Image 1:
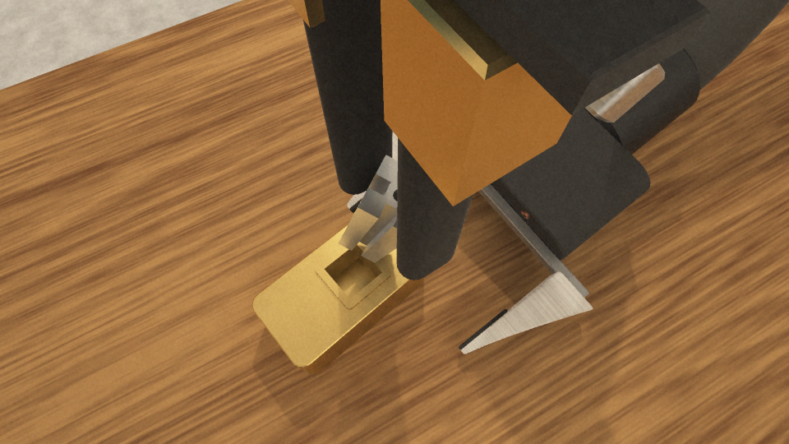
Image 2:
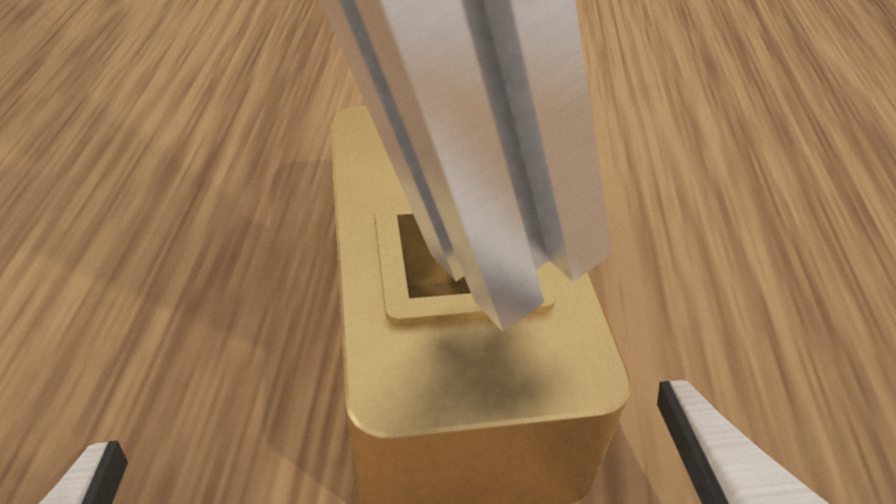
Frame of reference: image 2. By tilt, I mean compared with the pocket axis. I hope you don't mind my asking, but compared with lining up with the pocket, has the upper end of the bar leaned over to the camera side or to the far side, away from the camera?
Camera side
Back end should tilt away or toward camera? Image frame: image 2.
away
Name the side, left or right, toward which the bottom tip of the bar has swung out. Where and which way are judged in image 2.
right
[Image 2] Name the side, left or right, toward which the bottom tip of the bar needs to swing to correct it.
left
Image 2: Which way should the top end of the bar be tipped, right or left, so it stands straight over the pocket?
It should be tipped right.
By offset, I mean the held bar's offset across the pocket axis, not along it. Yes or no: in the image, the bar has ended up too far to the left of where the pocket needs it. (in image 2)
No
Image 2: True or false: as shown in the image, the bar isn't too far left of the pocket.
True
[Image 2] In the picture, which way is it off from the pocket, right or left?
right
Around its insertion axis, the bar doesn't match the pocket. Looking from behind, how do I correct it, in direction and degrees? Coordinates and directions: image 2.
Clockwise by 24°
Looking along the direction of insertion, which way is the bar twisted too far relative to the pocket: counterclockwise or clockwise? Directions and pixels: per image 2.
counterclockwise
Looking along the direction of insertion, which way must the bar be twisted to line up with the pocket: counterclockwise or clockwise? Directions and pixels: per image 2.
clockwise
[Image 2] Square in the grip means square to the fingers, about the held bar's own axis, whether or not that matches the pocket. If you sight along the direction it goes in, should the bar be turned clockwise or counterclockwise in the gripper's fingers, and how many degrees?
Clockwise, 32 degrees
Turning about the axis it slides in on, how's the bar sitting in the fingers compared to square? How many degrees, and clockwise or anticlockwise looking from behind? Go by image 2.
32 degrees anticlockwise
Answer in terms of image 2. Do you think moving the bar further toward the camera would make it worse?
Yes
